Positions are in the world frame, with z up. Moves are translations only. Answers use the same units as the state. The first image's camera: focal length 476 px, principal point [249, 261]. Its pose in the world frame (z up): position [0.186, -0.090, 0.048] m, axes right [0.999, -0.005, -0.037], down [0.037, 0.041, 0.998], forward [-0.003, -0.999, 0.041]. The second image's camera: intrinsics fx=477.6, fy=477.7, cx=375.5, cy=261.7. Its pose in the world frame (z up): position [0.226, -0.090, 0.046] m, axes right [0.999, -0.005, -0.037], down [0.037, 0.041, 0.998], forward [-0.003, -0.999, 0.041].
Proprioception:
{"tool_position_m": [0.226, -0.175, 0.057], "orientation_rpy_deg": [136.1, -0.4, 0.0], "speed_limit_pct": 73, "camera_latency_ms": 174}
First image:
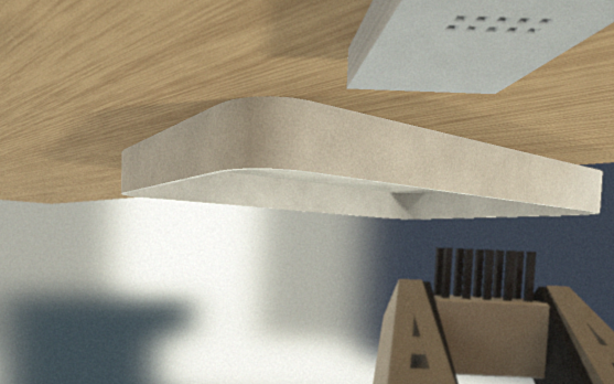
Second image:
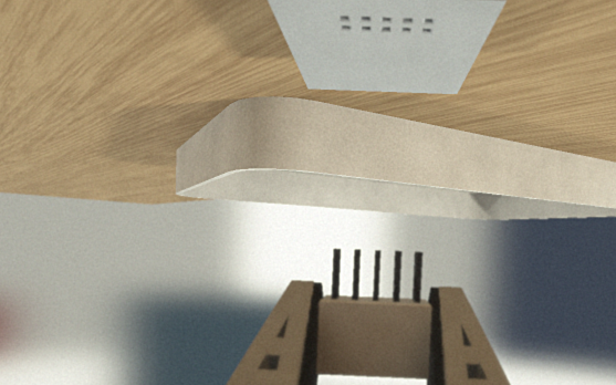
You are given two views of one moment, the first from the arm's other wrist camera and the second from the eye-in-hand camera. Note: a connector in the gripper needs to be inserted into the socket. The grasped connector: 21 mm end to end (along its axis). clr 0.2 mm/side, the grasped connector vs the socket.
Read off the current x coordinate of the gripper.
0.226 m
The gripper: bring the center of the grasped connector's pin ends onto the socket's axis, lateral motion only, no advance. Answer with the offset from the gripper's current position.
[0.000, 0.000, 0.000]
